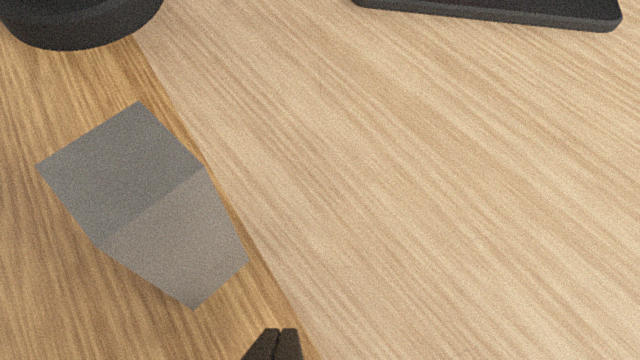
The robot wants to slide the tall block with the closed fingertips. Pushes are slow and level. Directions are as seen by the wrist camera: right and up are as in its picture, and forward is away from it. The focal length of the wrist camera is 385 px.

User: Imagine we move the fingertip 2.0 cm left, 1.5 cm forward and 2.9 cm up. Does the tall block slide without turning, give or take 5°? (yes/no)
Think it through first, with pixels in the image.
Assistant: The push goes from (280, 344) to (229, 247).
In the image, it goes mostly up.
The center of mass is at (171, 226). Projected to the push's height, it's at (192, 250).
The push's line passes right of the center of mass.
Pushing up, right of the center of mass, turns it counterclockwise.
Answer: no
